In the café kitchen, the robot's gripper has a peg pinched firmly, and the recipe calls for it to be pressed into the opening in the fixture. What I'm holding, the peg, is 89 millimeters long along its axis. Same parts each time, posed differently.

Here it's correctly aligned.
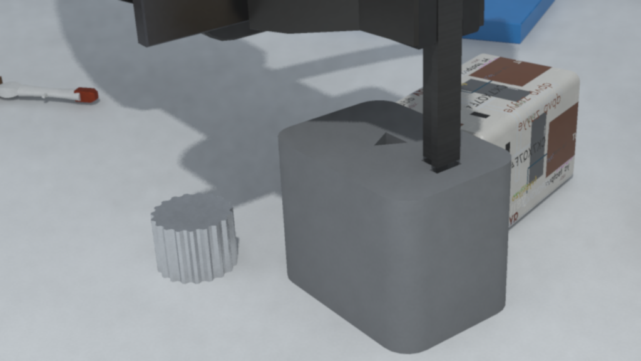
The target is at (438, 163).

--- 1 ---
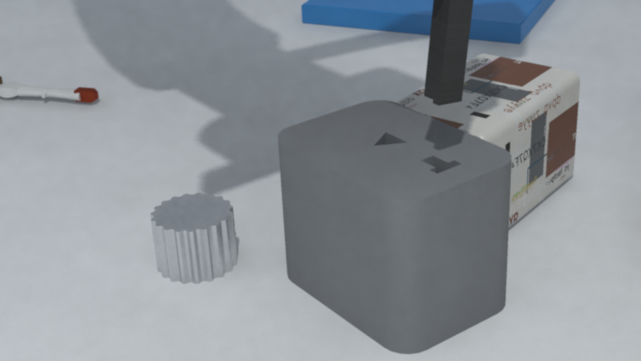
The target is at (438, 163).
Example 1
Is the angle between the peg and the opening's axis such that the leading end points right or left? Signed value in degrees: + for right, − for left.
-5
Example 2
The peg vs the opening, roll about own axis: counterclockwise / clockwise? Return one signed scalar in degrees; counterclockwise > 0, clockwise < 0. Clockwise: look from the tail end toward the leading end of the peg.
0
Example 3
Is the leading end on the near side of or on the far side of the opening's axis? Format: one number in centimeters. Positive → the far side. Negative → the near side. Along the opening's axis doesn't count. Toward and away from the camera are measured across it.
0.18
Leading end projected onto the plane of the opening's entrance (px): (439, 160)
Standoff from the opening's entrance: 1.92 cm

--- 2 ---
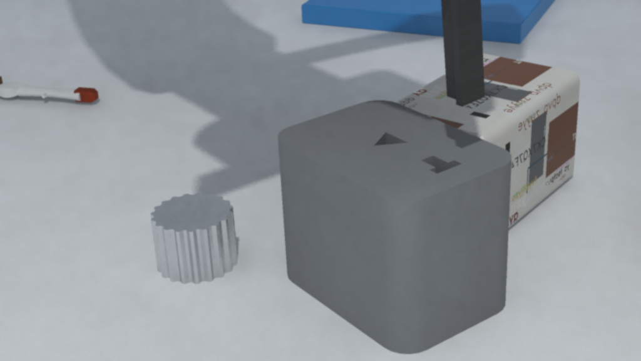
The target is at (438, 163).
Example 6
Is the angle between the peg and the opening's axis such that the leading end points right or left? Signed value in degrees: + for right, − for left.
4
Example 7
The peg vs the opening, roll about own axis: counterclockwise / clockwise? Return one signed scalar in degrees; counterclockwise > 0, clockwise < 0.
0
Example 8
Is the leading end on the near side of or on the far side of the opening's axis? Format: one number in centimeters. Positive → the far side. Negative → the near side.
0.43
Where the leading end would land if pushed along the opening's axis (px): (461, 157)
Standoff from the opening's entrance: 1.86 cm

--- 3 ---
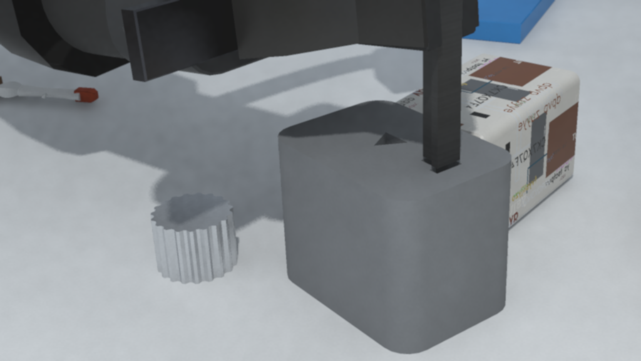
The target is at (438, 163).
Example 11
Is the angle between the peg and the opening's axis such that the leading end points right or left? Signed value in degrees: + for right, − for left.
0
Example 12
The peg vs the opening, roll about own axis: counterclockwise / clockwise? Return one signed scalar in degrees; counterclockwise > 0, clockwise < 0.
0
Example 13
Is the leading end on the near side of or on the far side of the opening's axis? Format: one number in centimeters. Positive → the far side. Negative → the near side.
0.00
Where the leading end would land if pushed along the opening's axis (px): (438, 163)
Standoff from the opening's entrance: 0.13 cm

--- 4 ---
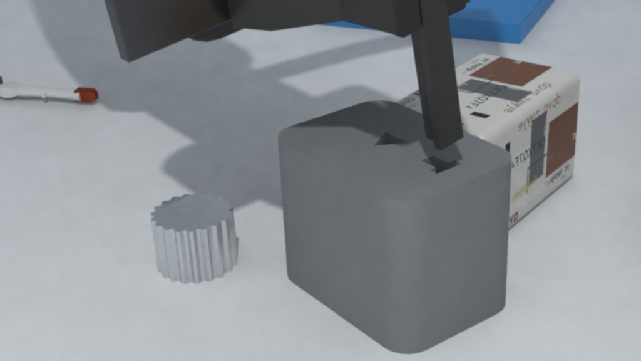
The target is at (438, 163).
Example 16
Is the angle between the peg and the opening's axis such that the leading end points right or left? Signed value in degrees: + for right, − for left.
7
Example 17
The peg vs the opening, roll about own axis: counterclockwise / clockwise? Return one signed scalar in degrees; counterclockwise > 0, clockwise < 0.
0
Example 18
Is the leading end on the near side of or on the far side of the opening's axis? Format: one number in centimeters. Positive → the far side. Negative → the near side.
-0.30
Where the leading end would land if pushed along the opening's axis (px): (441, 167)
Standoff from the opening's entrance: 0.90 cm

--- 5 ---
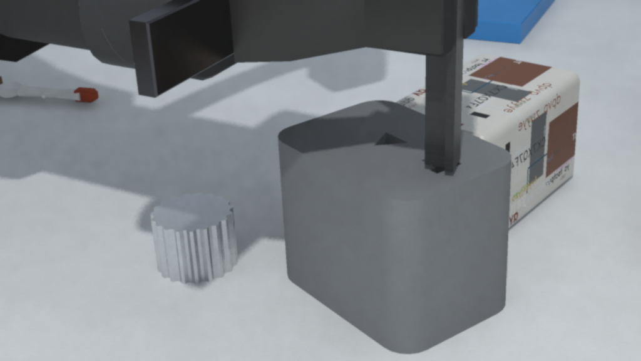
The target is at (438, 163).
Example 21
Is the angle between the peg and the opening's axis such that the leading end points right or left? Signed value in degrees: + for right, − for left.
-1
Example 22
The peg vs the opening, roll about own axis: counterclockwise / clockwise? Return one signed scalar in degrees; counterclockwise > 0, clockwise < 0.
34
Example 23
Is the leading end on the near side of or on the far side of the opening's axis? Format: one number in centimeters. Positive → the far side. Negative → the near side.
-0.41
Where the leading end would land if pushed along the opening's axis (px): (441, 169)
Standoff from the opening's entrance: 0.20 cm

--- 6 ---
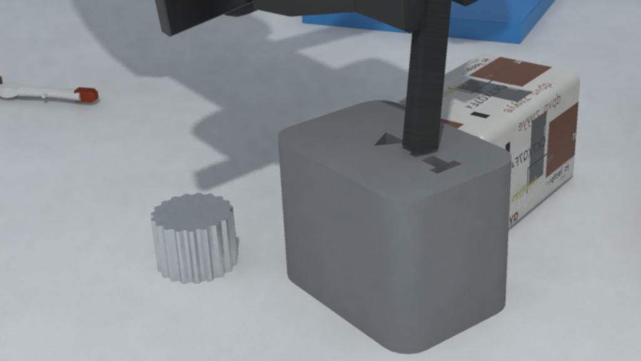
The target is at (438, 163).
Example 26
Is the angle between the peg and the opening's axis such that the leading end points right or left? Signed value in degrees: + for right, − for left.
-5
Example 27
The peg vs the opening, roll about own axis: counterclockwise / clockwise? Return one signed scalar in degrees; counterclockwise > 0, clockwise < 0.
-1
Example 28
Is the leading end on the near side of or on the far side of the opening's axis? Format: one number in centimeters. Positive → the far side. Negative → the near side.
0.75
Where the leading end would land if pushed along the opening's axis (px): (416, 152)
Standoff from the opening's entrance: 0.17 cm
